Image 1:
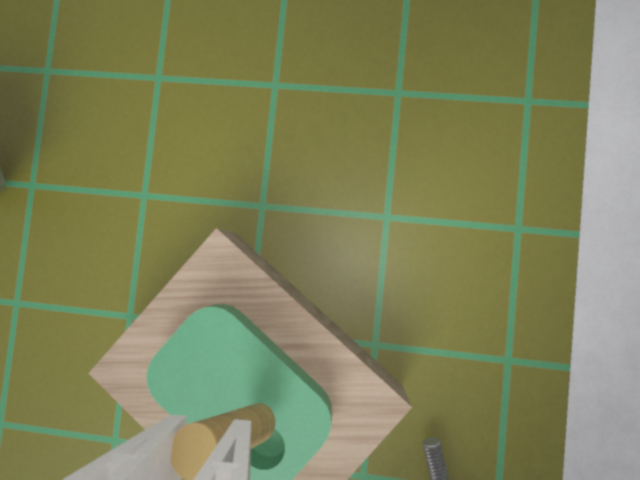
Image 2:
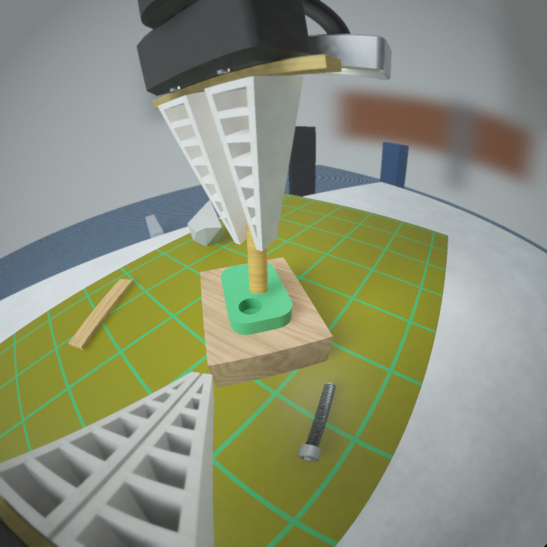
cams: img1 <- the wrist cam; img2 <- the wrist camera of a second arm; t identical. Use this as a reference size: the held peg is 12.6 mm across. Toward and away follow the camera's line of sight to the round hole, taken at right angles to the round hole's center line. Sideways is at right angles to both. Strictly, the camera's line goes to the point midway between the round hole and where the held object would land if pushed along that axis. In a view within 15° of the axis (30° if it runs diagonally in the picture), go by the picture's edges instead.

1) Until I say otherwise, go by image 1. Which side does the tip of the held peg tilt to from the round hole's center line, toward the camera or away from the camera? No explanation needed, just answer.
Away

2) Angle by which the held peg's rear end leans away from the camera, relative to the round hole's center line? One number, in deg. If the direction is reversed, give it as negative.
-9

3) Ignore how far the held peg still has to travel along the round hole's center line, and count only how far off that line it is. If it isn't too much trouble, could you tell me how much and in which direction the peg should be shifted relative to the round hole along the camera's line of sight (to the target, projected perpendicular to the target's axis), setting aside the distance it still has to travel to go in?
9.8 mm away from the camera

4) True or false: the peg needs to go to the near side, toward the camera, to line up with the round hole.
False
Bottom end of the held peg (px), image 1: x=258, y=422
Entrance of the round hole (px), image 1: x=263, y=447
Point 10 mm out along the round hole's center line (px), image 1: x=256, y=461
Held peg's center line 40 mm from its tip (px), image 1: x=202, y=446
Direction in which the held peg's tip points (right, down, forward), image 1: [0.21, 0.28, 0.94]
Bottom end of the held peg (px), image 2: x=258, y=290
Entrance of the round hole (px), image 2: x=250, y=306
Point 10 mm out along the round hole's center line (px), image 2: x=249, y=294
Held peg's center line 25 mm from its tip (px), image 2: x=257, y=254
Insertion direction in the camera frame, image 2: [0.05, 0.83, 0.55]
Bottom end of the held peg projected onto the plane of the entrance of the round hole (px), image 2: x=259, y=296
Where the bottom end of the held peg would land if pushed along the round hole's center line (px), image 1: x=262, y=415

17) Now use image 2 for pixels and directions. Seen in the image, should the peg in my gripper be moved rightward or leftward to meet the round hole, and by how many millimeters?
Leftward, 6.8 mm
